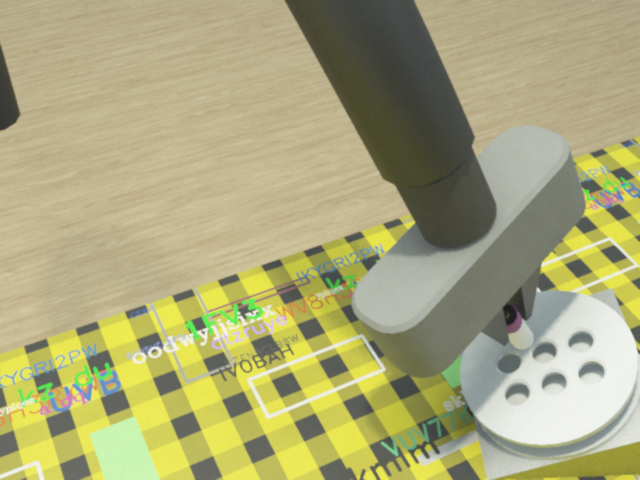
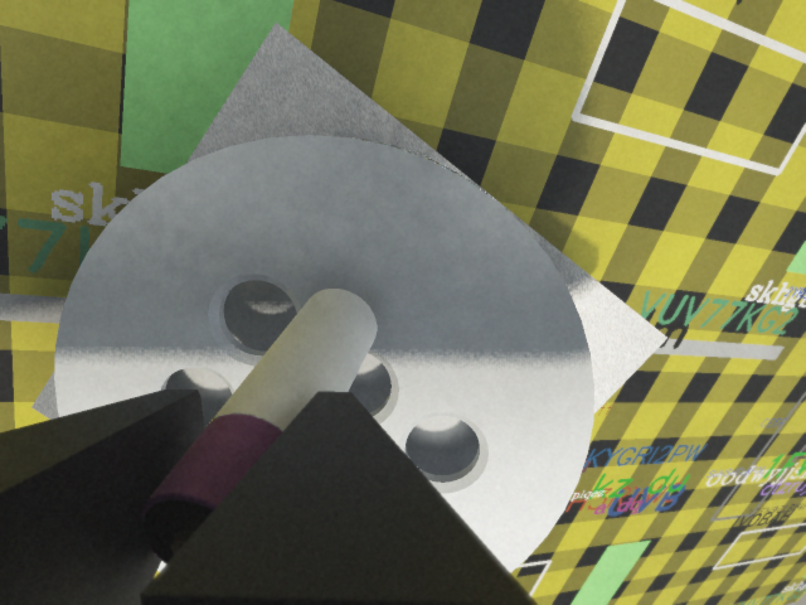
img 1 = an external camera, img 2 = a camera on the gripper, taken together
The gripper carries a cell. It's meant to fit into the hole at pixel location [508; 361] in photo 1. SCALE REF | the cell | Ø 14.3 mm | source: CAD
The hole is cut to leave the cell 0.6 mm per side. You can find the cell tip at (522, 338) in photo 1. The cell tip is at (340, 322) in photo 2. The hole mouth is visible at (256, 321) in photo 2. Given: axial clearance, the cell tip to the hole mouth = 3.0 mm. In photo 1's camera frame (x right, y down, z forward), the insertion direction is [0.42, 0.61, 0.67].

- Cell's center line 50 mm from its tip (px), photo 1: (505, 315)
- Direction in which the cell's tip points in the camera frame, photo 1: [0.41, 0.39, 0.83]
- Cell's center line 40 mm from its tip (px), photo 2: (239, 478)
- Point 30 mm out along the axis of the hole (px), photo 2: (195, 385)
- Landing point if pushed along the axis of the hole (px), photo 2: (342, 317)
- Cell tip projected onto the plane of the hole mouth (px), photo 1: (523, 341)
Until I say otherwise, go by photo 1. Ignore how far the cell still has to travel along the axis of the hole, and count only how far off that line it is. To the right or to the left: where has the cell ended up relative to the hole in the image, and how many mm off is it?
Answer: To the right, 14 mm
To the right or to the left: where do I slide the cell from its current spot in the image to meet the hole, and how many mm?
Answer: To the left, 14 mm
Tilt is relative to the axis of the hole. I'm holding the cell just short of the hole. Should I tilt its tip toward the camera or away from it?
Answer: Toward the camera.
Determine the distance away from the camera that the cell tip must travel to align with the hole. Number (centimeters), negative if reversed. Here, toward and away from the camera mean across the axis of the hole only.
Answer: -0.9
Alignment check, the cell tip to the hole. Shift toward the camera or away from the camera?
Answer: Toward
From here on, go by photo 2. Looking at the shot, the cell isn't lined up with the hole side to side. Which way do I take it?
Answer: Left
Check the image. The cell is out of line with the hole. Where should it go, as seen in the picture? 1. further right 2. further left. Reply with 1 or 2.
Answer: 2
